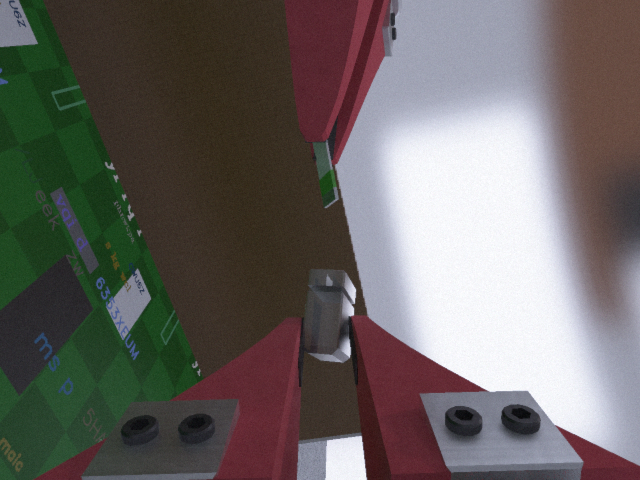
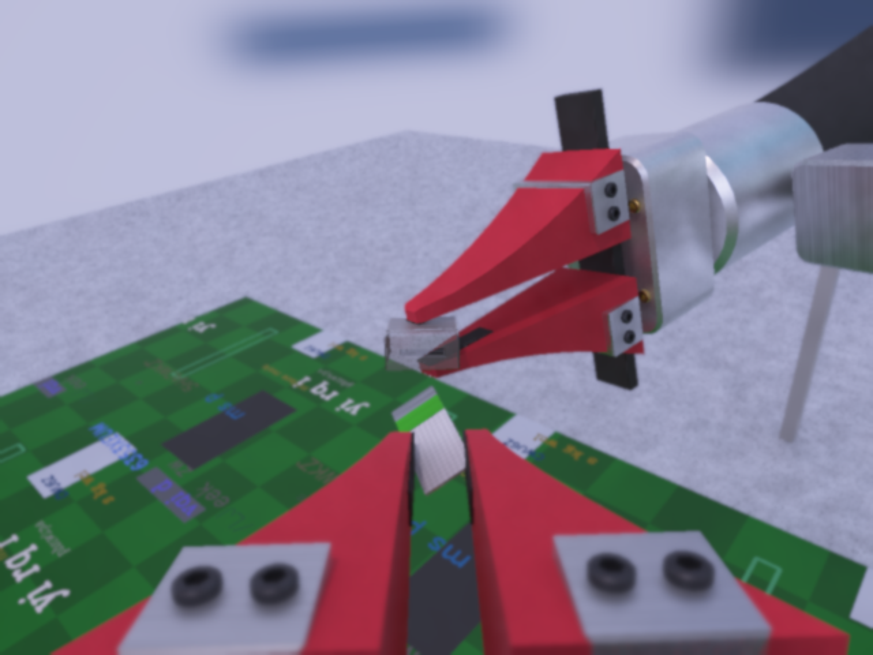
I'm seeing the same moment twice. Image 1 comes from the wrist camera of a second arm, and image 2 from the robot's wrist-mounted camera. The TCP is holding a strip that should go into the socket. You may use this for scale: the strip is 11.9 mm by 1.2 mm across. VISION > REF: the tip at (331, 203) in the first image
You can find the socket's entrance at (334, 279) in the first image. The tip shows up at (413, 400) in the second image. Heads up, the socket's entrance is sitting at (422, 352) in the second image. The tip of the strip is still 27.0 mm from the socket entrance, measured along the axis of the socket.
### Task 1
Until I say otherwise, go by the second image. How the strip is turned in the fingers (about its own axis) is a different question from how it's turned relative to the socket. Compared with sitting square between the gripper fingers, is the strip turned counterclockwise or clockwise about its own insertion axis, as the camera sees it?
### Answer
Counterclockwise

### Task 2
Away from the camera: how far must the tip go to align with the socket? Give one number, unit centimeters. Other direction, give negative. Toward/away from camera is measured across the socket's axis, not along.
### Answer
-0.45

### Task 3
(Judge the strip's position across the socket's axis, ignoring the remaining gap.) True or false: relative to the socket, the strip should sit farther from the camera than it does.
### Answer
False

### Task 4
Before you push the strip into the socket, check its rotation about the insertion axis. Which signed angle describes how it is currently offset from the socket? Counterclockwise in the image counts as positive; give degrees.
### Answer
+31°

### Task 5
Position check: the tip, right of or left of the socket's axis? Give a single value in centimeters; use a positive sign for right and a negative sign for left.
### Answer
-0.17

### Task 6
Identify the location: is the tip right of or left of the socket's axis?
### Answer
Left

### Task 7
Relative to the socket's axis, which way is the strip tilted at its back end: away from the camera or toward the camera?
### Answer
Away

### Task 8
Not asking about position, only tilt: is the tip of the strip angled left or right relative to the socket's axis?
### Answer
Left

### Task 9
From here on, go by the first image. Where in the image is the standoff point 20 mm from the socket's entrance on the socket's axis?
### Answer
(340, 220)

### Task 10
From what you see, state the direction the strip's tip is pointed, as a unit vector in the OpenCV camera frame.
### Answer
[0.18, 0.98, -0.13]

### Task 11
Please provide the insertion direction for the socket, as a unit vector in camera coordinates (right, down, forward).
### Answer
[-0.11, 0.93, -0.34]

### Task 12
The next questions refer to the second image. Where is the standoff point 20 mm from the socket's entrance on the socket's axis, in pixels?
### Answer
(421, 375)

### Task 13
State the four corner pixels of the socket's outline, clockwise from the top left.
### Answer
(399, 350), (444, 349), (444, 355), (400, 356)

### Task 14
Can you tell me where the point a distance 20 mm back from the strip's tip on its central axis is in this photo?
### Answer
(435, 449)

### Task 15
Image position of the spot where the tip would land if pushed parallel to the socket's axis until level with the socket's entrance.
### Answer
(415, 367)

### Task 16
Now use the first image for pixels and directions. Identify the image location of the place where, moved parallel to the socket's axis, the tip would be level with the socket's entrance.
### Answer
(322, 280)
